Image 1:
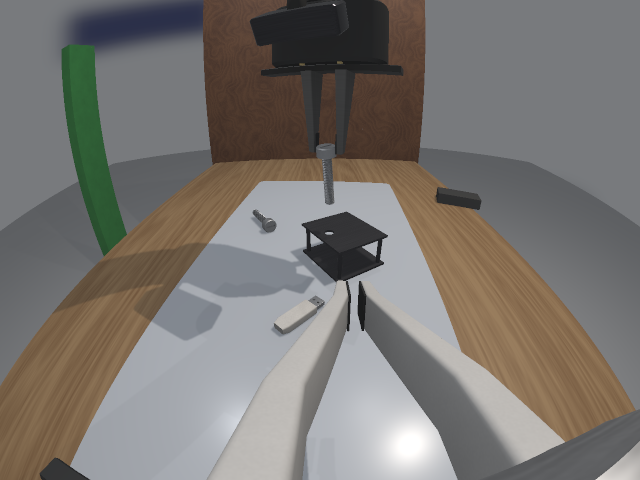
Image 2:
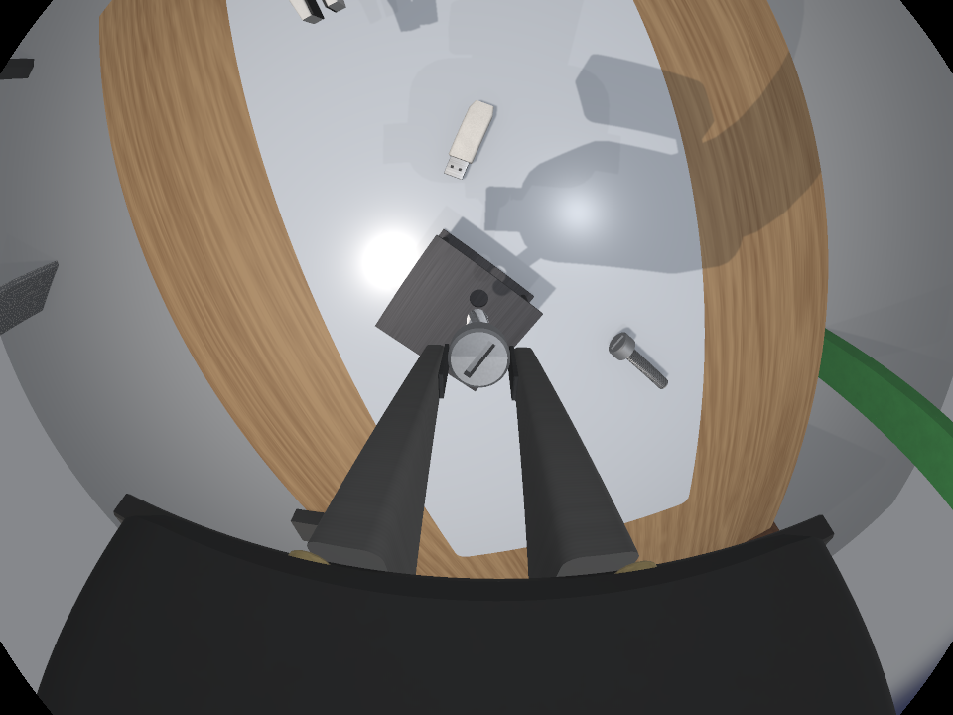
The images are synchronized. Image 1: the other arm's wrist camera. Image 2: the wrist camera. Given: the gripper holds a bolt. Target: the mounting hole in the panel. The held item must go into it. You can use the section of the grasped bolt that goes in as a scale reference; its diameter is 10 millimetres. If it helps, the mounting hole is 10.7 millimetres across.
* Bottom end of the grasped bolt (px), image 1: [329, 202]
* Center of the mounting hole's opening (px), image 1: [329, 232]
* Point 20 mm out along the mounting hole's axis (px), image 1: [329, 215]
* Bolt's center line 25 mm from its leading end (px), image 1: [328, 180]
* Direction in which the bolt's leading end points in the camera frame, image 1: [0.08, 0.80, 0.60]
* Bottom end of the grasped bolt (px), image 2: [477, 318]
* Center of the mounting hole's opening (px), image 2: [478, 298]
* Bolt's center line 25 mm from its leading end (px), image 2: [477, 331]
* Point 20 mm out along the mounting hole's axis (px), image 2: [478, 309]
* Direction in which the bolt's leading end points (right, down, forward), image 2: [-0.01, -0.31, 0.95]
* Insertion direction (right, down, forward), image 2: [0.01, -0.44, 0.90]
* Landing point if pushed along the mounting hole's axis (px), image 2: [478, 297]
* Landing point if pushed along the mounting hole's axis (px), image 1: [329, 232]
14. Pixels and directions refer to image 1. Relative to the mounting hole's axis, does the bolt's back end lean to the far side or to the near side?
Near side
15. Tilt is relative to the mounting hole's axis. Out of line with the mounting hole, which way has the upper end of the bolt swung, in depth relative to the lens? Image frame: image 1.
Toward the lens
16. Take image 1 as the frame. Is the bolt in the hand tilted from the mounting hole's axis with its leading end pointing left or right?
Right
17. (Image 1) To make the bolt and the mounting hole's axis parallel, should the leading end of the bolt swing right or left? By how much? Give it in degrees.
Left, 3.8°
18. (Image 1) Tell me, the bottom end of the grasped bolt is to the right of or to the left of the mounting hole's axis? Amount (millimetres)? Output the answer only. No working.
0 mm
